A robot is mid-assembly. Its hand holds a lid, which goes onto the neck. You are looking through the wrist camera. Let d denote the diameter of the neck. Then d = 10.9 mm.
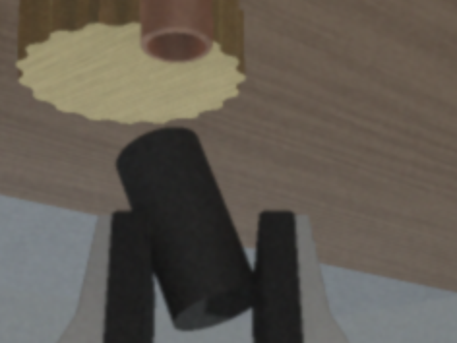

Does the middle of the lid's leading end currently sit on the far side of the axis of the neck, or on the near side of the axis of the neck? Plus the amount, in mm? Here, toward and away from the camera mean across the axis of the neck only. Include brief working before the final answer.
Leading end at (157, 152), neck at (176, 47)
Gap along the axis ≈ 10.2 mm
Pushed straight on, it lands at (157, 95)
Its miss has a component of 48.4 px to the far side
Scale that way ≈ 2.81 px/mm
Offset = 48.4 / 2.81 = 17.2 mm
So: far side, 17.2 mm

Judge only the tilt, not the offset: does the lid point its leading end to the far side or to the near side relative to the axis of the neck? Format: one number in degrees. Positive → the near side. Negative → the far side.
-11

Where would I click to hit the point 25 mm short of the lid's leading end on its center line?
(207, 283)

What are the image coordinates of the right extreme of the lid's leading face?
(198, 140)

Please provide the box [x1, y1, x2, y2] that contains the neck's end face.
[140, 29, 212, 63]

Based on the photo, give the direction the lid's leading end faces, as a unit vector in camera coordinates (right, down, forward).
[-0.34, -0.88, 0.34]

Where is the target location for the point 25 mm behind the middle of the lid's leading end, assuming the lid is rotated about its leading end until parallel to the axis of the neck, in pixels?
(155, 299)
